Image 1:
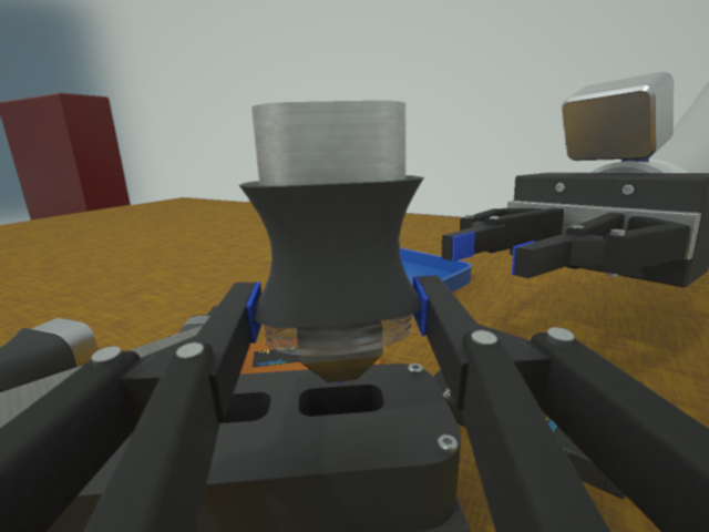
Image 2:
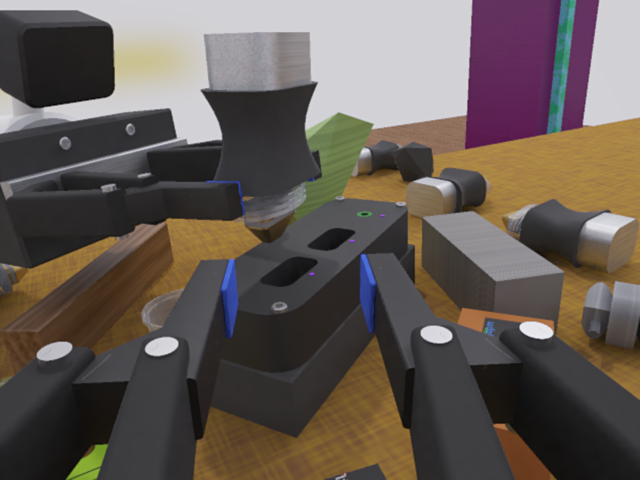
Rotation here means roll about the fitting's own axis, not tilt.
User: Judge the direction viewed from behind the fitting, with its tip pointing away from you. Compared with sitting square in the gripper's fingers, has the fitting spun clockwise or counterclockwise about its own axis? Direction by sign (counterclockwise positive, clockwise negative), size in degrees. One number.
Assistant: 4.5
